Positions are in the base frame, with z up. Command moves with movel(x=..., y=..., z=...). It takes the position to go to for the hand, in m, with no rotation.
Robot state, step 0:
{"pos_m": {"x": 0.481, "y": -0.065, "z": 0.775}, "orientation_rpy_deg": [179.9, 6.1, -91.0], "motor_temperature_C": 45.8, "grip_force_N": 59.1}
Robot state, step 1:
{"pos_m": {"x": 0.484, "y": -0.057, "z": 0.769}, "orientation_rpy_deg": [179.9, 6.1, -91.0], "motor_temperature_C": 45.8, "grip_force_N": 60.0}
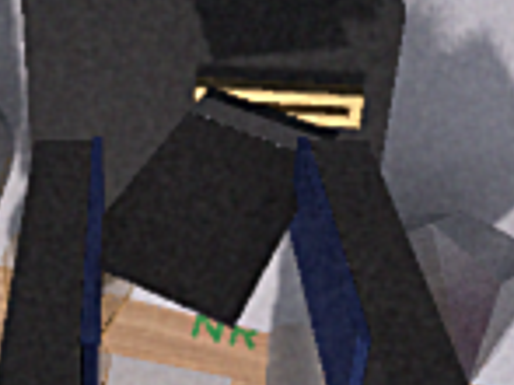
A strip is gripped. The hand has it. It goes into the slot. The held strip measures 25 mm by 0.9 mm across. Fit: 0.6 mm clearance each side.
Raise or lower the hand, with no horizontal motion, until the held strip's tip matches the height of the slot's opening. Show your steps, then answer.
Now at {"x": 0.484, "y": -0.057, "z": 0.769}
Move by {"x": 0.000, "y": 0.000, "z": -0.004}
x: 0.484 + 0.000 = 0.484
y: -0.057 + 0.000 = -0.057
z: 0.769 - 0.004 = 0.765
Answer: movel(x=0.484, y=-0.057, z=0.765)
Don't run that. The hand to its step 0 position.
movel(x=0.481, y=-0.065, z=0.775)
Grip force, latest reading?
60.0 N
